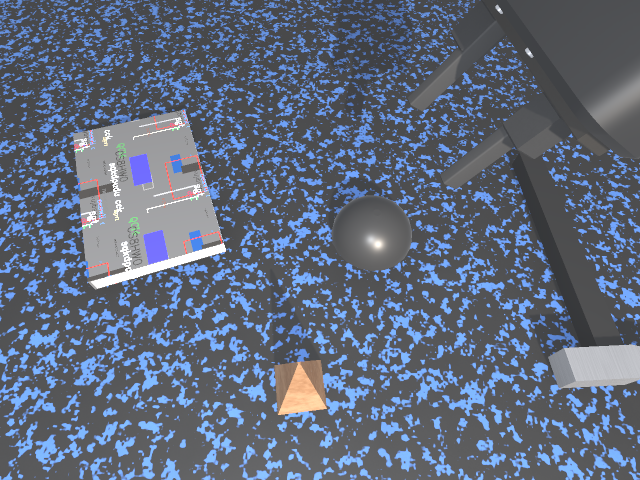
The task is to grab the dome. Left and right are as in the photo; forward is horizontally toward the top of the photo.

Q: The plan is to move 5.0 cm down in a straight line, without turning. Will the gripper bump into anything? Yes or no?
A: No
